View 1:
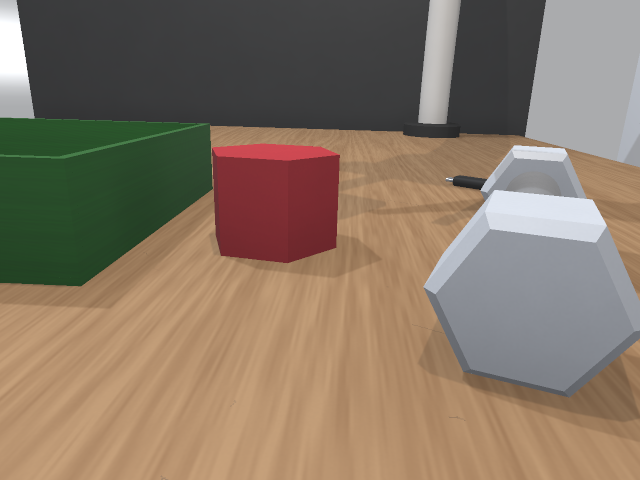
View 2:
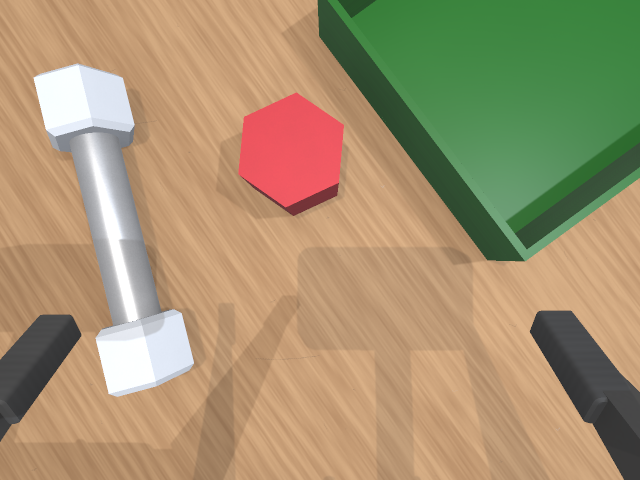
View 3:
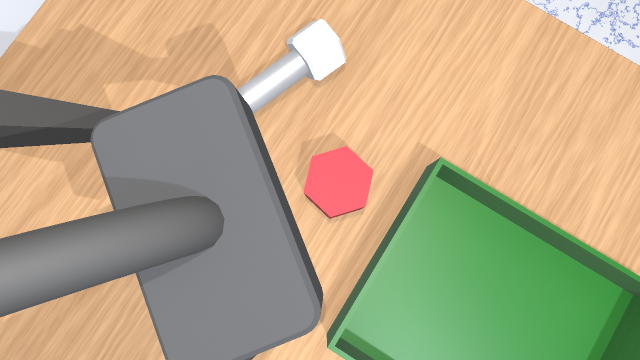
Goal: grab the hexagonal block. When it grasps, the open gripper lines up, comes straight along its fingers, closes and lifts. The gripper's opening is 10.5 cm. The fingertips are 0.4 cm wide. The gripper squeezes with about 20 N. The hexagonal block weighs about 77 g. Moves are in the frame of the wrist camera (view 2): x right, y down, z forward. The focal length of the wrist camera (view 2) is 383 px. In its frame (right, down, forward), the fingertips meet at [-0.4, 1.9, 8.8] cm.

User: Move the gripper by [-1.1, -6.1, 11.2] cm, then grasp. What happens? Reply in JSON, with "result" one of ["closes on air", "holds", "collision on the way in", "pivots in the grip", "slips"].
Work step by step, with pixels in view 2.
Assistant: Open fingertips: [192, 161] and [392, 157]
Their height above the table: 2.7 cm
Way in: clear.
The fingers overlap it by 1.8 cm from their tips.
Width at the pads: 5.0 cm
Once gripped, the pads press on it head-on.
Weight: about 77 g
Center of mass: [294, 159]
The pads can hold that.
Answer: {"result": "holds"}
